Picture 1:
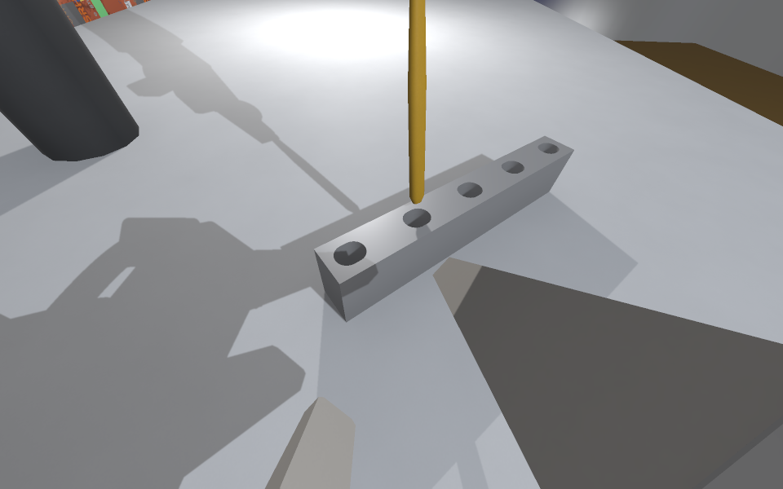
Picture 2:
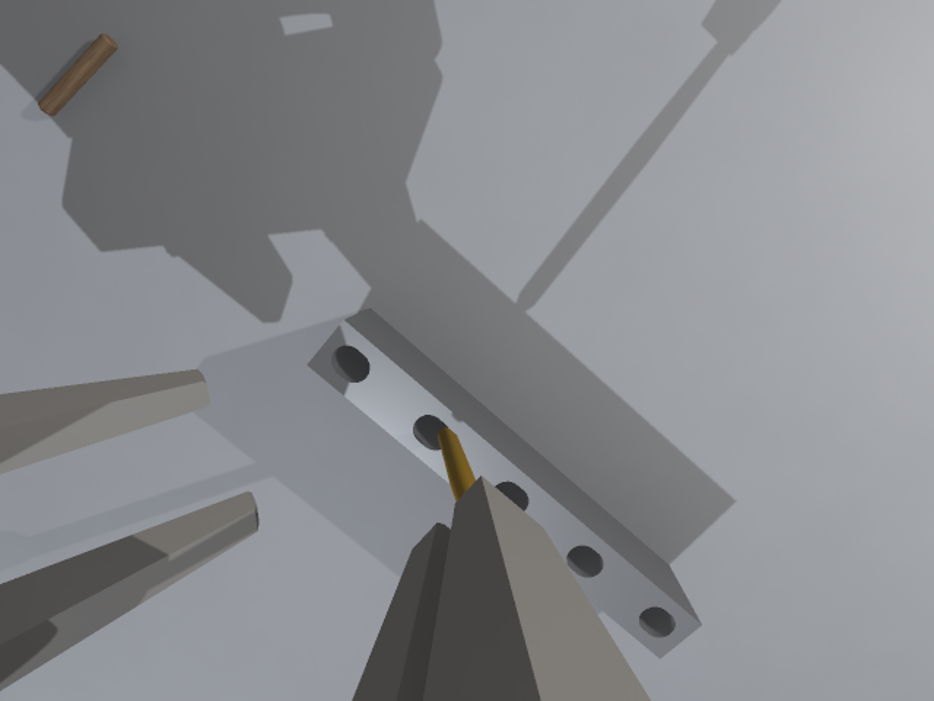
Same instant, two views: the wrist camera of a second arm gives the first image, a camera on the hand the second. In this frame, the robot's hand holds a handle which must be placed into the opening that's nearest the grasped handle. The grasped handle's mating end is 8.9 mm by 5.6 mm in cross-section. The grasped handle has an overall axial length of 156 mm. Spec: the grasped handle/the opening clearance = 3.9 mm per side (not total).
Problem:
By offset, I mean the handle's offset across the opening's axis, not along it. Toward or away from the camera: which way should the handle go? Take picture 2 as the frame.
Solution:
Away from the camera
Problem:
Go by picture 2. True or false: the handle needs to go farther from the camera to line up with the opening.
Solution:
True
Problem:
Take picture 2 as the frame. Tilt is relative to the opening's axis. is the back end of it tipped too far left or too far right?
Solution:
right
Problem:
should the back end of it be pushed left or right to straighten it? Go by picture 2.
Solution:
left
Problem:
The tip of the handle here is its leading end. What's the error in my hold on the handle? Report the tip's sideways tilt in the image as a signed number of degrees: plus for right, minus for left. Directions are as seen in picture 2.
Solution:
-8°
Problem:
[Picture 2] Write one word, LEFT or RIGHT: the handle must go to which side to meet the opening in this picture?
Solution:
LEFT
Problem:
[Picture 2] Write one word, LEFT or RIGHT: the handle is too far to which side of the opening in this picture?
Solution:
RIGHT
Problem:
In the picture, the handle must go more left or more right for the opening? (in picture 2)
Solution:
More left
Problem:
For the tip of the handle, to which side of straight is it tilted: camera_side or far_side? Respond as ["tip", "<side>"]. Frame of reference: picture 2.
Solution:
["tip", "far_side"]
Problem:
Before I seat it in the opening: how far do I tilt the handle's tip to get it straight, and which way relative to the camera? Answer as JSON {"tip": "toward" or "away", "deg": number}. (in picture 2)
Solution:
{"tip": "toward", "deg": 11}
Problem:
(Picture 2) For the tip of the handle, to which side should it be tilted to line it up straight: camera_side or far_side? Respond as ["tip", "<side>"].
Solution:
["tip", "camera_side"]
